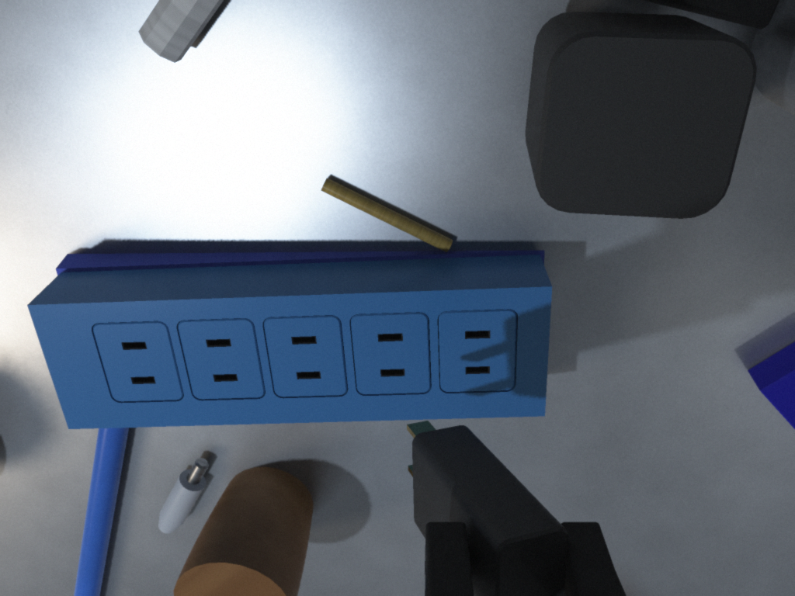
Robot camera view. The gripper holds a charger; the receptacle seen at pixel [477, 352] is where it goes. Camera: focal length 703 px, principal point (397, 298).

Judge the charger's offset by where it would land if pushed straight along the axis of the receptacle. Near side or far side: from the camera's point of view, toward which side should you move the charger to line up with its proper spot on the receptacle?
Near side
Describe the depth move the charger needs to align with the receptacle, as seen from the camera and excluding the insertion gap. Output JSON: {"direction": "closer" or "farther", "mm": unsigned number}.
{"direction": "closer", "mm": 12}
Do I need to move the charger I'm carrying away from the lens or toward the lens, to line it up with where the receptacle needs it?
I need to move it toward the lens.
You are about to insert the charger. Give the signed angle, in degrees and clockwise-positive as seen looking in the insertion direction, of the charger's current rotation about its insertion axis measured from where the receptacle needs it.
+2.9°
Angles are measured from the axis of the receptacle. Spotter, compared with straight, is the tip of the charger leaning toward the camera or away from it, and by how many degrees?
Away from the camera, 9.4°
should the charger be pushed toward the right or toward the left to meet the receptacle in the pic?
toward the right
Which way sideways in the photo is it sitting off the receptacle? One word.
left
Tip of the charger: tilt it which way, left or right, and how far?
21.3° to the right
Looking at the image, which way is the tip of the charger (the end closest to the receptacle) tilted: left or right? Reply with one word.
left
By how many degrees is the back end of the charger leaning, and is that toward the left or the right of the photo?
21.3°, toward the right.
